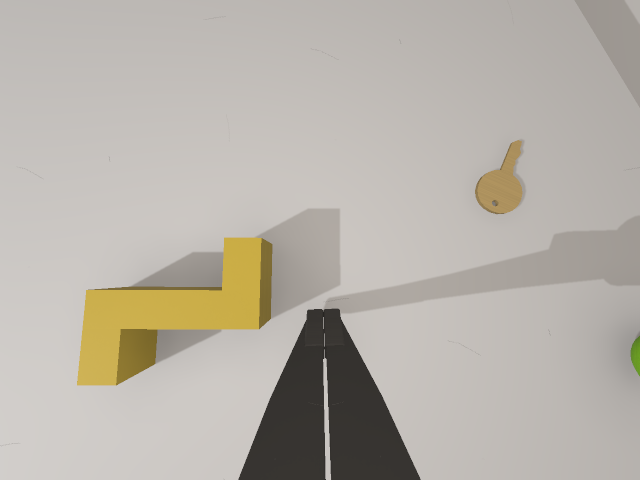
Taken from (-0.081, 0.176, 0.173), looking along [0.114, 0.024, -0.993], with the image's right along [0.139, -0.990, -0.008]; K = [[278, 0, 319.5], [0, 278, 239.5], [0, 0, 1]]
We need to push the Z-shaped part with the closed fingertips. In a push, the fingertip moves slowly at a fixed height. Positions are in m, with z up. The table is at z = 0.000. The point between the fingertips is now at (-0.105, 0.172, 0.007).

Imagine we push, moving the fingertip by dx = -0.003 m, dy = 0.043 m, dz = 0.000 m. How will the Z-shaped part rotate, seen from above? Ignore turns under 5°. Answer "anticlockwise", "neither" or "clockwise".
neither
